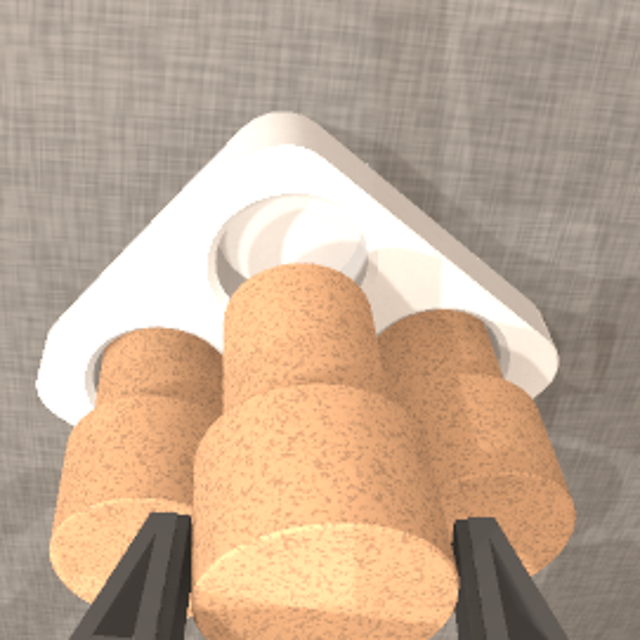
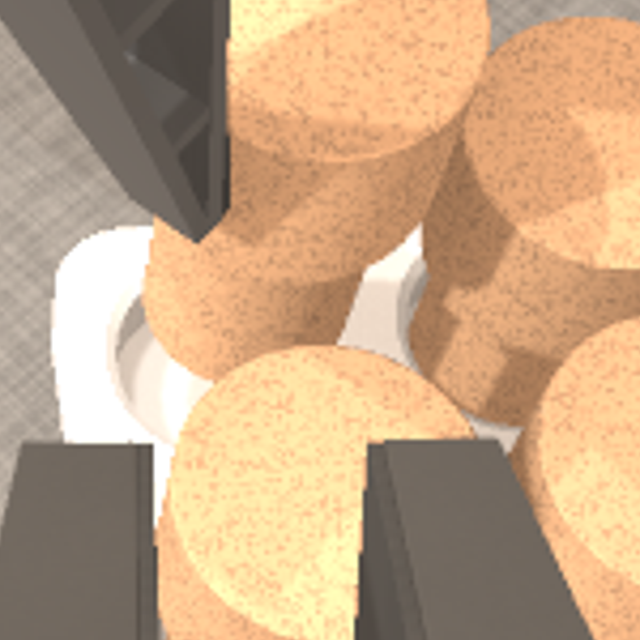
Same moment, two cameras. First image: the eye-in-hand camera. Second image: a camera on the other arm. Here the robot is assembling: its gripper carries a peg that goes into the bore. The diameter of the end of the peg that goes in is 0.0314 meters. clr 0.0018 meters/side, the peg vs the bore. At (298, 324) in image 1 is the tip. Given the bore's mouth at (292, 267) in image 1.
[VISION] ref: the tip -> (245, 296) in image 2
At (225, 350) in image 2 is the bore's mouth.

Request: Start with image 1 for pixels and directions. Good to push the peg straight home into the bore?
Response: Yes. It's lined up and straight, so slide it straight in.
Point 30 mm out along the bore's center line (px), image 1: (300, 351)
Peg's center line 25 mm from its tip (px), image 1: (305, 405)
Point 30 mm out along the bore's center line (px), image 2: (247, 258)
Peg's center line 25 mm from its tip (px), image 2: (267, 212)
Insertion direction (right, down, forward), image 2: [-0.05, 0.42, 0.91]
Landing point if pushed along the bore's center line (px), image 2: (230, 354)
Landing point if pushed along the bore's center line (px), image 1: (293, 271)
